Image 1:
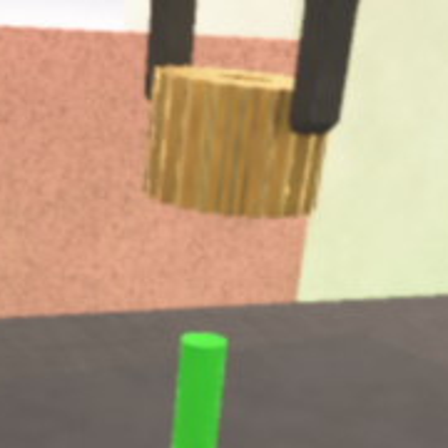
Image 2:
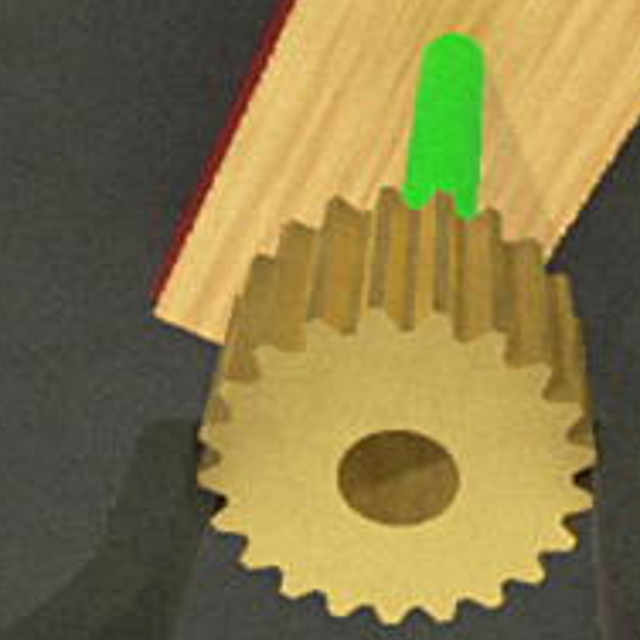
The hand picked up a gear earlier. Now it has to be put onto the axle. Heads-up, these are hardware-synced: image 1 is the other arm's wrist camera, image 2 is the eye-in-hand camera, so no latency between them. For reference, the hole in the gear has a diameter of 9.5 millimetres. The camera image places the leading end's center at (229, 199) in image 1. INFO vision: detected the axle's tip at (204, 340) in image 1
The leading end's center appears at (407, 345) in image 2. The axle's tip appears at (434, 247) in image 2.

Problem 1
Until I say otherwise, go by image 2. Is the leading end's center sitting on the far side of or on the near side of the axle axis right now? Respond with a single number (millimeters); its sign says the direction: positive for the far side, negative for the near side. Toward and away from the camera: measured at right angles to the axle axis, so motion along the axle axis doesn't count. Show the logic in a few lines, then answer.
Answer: Image 2: leading end at (407, 345), axle at (434, 247)
Image 1: leading end at (229, 199), axle at (204, 340)
Let g be the gap along the axis, d the offset away from image 2's camera, and s the offset to the right in image 2
s ≈ -1.5 mm
In image 2 it looks 8.8 mm out along the axis: 0.49 g + 0.87 d + 0.01 s = 8.8
In image 1 it looks 24.5 mm out along the axis: 0.96 g - 0.17 d - 0.24 s = 24.5
Solving: g = 24.5 mm, d = -3.7 mm
Answer: -3.7

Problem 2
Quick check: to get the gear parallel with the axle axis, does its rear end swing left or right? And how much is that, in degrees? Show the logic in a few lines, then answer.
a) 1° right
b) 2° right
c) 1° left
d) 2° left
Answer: Leading end at (407, 345)
10 mm back along its center line: (402, 410)
If it were straight, that would be at (399, 411)
The difference has a component of 3.4 px right
At about 12.22 px/mm, that's 3.4 / 12.22 = 0.3 mm
Its rear end leans asin(0.3 / 10) = 2° that way, so its leading end points left
Answer: d
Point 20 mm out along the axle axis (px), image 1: (215, 229)
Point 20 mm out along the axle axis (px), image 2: (423, 353)
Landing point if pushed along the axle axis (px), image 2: (422, 214)
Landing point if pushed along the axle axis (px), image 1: (214, 335)
